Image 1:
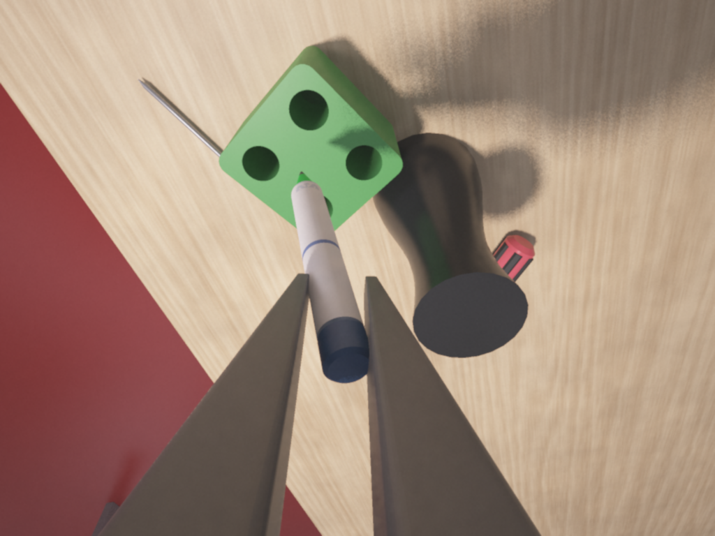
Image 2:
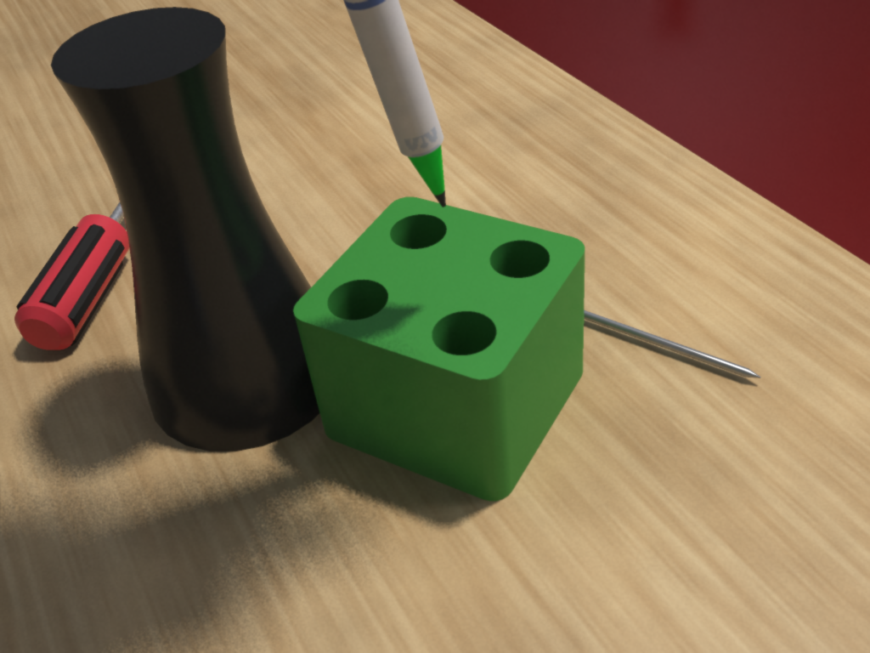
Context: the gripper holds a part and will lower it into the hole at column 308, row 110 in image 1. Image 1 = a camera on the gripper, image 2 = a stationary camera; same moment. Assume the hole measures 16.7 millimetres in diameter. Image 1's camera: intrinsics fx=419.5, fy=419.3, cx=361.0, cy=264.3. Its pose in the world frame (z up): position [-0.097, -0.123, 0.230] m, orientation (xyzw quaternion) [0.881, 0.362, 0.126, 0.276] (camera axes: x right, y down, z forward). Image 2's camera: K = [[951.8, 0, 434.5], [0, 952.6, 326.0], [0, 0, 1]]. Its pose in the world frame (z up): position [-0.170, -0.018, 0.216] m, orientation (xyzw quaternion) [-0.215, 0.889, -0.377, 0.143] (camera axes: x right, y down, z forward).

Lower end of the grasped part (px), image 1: (301, 172)
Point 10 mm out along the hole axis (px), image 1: (306, 117)
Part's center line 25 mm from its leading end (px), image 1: (308, 202)
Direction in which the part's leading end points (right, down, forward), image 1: [-0.21, -0.58, 0.79]
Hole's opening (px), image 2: (464, 332)
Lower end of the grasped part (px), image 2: (443, 205)
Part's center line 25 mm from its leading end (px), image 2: (414, 122)
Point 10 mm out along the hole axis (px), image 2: (461, 303)
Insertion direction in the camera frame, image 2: [0.09, 0.73, 0.67]
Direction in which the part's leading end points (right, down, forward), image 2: [0.28, 0.68, 0.67]
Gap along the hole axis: 29.4 mm
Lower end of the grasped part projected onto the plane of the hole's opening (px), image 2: (453, 295)
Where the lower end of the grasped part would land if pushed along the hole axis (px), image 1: (307, 145)

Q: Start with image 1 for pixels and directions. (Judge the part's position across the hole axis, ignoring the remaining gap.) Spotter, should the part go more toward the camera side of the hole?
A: Yes

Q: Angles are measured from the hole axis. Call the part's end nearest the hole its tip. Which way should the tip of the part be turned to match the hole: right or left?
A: Right

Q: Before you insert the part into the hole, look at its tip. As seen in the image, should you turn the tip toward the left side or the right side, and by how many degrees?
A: The right side, 11 degrees

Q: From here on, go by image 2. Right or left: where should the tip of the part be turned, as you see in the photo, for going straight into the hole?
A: left
